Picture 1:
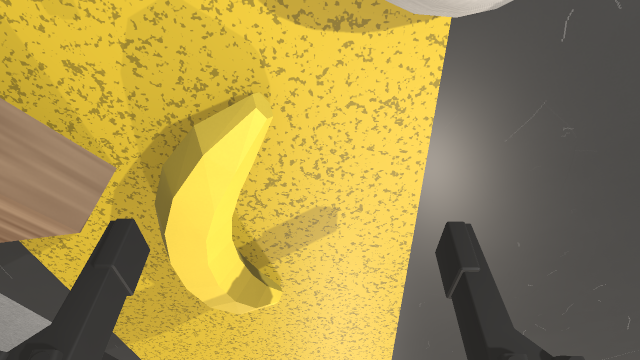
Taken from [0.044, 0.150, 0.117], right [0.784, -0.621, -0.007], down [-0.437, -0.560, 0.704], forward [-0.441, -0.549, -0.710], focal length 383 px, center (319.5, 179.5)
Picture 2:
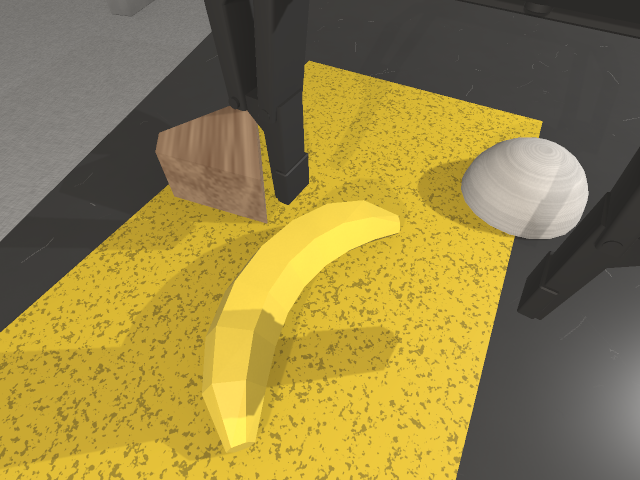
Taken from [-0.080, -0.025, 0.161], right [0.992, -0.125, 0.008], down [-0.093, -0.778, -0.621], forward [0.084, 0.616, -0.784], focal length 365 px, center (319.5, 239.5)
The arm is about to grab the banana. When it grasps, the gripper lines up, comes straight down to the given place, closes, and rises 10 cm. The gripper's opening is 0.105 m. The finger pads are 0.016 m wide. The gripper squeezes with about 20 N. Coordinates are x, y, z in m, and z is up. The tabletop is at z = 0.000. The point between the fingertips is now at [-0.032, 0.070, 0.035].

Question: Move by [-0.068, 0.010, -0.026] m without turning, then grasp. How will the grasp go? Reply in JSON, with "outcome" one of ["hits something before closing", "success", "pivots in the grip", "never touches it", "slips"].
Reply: {"outcome": "success"}
